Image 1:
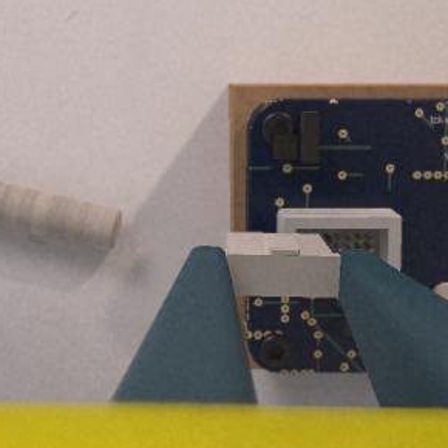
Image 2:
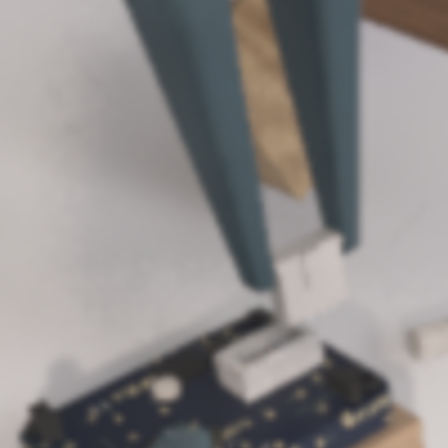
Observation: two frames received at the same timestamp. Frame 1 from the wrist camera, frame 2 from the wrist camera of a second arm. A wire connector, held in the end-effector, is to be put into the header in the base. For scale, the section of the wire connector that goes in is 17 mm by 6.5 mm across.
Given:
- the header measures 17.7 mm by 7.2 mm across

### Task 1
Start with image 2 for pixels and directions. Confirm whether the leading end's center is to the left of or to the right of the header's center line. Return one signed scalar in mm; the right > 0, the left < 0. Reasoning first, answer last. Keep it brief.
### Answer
Leading end at (311, 308), header at (267, 343)
Gap along the axis ≈ 3.4 mm
Pushed straight in, it lands at (313, 320)
Its miss has a component of 49.4 px to the right
Scale that way ≈ 4.19 px/mm
Offset = 49.4 / 4.19 = 11.8 mm
Answer: +11.8

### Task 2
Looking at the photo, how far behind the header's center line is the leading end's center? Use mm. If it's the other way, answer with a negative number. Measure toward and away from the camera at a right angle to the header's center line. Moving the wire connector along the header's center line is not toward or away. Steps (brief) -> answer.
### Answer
Image 2: leading end at (311, 308), header at (267, 343)
Image 1: leading end at (271, 249), header at (341, 247)
Let g be the gap along the axis, d the offset away from image 2's camera, and s the offset to the right in image 2
s ≈ 11.8 mm
In image 2 it looks 6.3 mm out along the axis: 0.85 g + 0.52 d - 0.01 s = 6.3
In image 1 it looks -10.1 mm across the axis (right is positive): -0.95 d - 0.3 s = -10.1
Solving: g = 3.3 mm, d = 6.9 mm
Answer: +6.9

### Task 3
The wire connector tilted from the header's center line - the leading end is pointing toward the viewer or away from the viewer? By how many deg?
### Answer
Toward, 1 degree

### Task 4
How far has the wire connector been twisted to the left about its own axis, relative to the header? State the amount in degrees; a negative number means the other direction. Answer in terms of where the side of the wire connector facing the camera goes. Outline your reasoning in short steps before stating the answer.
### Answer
Across its leading end, its midline runs from (282, 323) to (339, 294)
Matched to the header, that would run from (283, 323) to (339, 294)
So it's rolled about 1° to the left
Answer: +1
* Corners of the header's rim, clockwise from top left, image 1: (295, 228), (388, 228), (387, 265), (294, 265)
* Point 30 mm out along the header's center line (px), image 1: (378, 290)
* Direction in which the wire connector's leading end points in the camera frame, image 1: [-0.03, -0.15, 0.99]
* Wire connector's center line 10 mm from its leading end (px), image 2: (304, 272)
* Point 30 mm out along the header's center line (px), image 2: (246, 230)
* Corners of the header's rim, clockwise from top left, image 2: (228, 353), (288, 323), (306, 333), (245, 365)
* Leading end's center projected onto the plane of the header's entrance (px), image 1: (269, 245)
